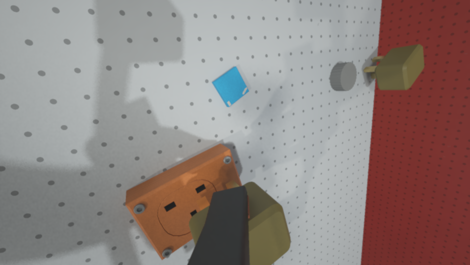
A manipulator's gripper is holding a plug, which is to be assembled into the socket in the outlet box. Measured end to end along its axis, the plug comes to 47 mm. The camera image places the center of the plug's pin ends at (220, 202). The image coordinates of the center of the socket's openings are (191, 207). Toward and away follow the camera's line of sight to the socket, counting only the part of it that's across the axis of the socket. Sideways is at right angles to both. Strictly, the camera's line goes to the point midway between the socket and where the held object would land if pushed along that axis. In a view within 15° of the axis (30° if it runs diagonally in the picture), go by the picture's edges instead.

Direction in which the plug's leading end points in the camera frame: [-0.46, -0.20, 0.87]
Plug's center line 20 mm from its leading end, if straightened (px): (233, 219)
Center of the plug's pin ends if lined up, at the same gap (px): (194, 214)
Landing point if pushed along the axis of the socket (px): (216, 196)
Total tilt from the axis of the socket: 3.0°
